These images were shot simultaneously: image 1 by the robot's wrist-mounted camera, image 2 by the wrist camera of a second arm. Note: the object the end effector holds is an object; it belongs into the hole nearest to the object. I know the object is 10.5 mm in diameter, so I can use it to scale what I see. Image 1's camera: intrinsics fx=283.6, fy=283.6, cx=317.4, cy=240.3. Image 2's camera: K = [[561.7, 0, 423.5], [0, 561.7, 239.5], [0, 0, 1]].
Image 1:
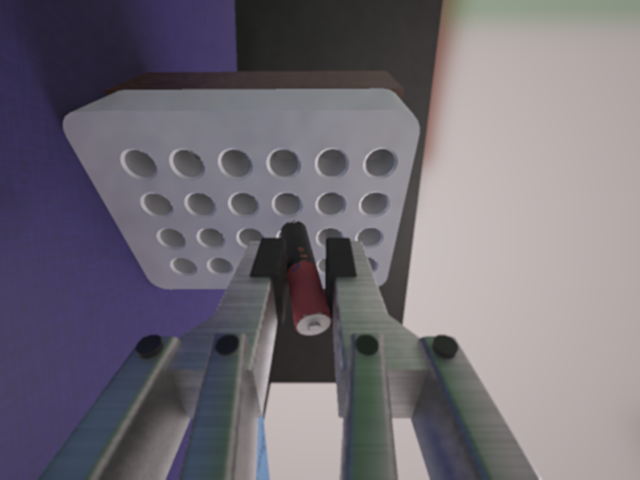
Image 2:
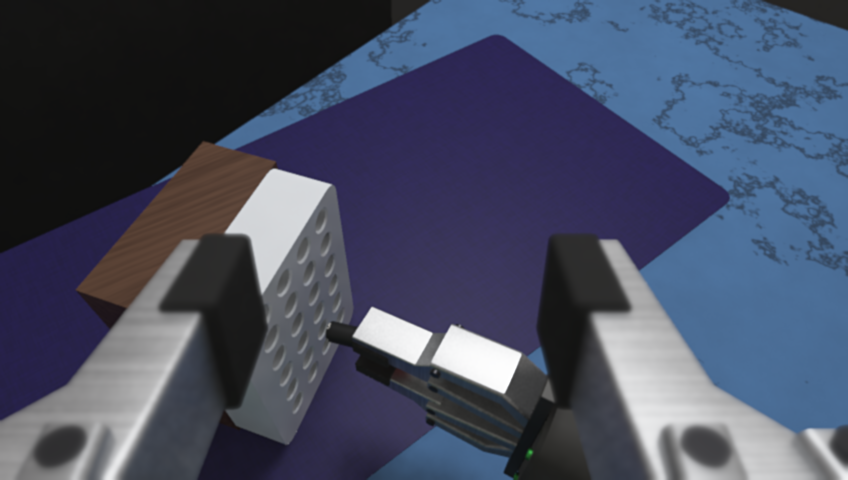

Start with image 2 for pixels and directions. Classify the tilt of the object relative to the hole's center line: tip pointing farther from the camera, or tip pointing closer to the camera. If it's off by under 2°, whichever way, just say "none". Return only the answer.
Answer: farther

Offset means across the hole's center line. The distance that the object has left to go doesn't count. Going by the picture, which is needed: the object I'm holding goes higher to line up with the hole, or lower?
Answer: lower

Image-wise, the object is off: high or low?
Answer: High

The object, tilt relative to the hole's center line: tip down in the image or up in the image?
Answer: down

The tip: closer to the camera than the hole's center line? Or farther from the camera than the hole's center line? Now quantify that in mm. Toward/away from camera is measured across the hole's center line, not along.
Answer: 3.6 mm closer
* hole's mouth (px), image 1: [287, 205]
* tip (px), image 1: [293, 230]
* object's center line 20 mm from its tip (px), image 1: [301, 265]
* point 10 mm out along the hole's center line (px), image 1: [285, 218]
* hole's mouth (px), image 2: [298, 324]
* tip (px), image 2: [330, 331]
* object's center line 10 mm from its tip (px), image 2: [347, 335]
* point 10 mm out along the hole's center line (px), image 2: [315, 329]
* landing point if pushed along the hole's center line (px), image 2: [296, 320]
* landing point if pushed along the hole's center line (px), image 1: [296, 205]
